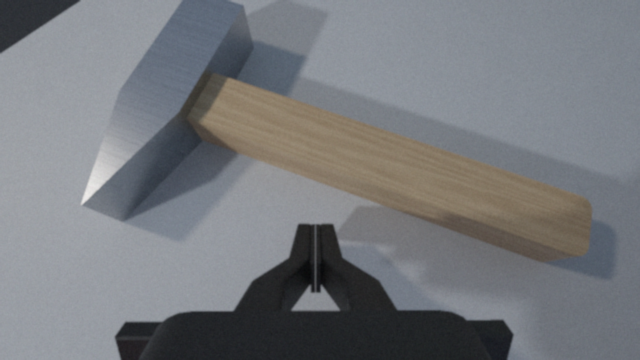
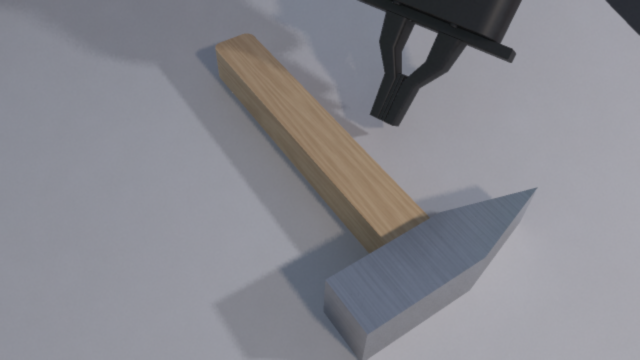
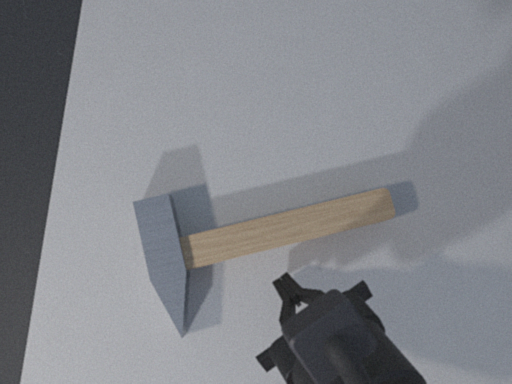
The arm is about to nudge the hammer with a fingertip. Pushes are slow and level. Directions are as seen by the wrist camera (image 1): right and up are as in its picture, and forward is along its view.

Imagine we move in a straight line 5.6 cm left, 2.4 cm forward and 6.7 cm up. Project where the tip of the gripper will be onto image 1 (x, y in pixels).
(203, 94)

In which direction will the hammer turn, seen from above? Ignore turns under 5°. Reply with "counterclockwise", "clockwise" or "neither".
counterclockwise
